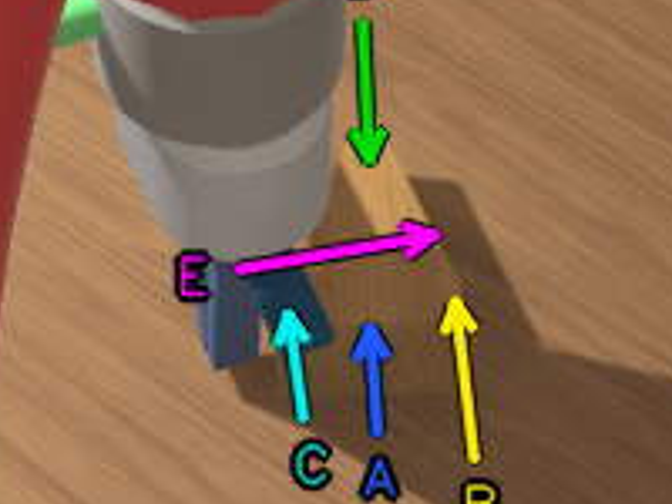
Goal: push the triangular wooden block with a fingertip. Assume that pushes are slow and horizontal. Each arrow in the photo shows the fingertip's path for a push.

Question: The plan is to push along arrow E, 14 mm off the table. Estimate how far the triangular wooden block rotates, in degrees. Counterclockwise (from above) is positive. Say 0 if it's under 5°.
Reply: -46
